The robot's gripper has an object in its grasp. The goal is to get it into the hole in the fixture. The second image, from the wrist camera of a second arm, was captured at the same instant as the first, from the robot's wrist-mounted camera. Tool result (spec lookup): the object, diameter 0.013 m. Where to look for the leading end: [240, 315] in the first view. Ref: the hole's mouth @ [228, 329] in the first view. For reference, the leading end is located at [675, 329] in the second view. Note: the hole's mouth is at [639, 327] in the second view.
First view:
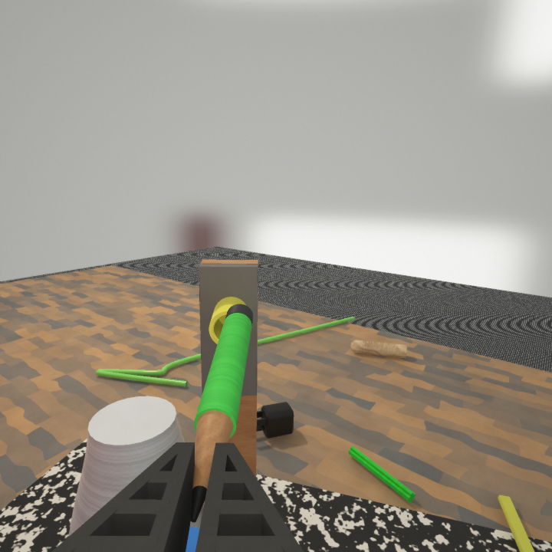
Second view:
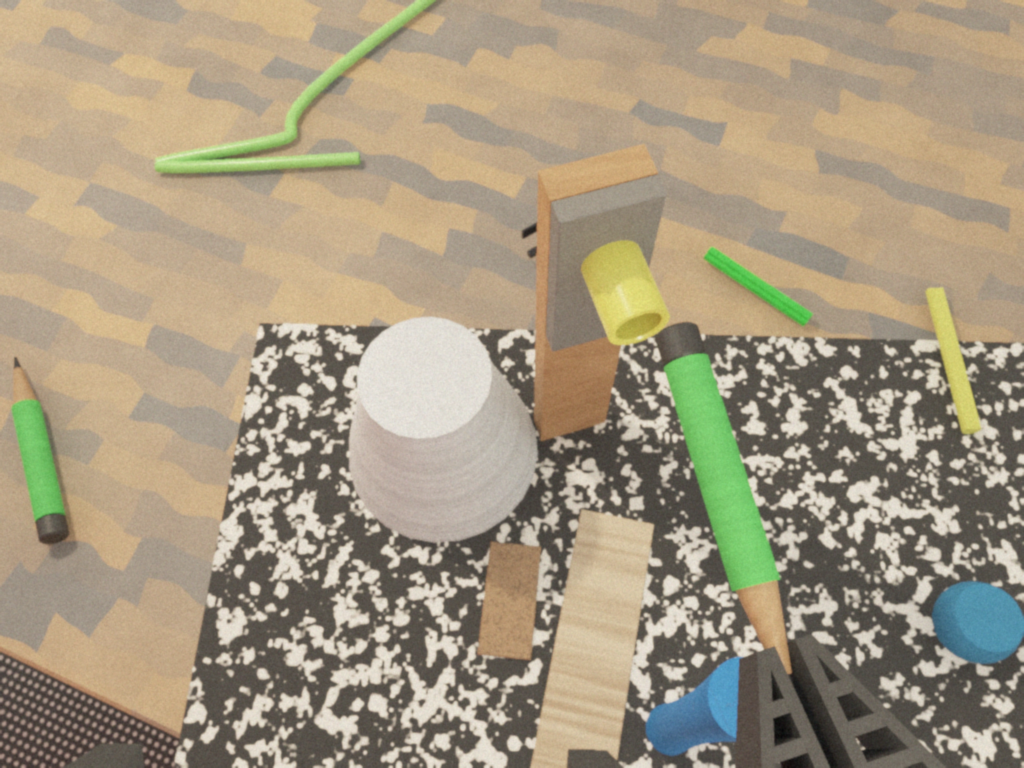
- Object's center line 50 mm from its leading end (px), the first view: [226, 376]
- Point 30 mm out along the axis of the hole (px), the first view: [224, 354]
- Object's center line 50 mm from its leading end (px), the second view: [727, 494]
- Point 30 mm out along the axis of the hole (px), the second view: [675, 412]
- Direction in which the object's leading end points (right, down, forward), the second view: [-0.23, -0.93, 0.30]
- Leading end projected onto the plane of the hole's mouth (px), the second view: [663, 303]
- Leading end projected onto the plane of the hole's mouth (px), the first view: [240, 309]

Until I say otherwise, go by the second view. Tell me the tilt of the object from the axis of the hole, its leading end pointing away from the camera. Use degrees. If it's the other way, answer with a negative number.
-6

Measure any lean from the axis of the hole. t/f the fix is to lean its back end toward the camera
true

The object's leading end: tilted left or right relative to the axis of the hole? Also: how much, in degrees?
Right, 6 degrees

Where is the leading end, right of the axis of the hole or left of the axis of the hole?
Right

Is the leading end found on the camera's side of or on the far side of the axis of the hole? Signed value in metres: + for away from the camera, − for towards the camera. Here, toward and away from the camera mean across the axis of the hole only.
-0.0085

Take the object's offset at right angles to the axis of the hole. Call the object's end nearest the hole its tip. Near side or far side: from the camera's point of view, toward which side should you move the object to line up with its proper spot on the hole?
Far side
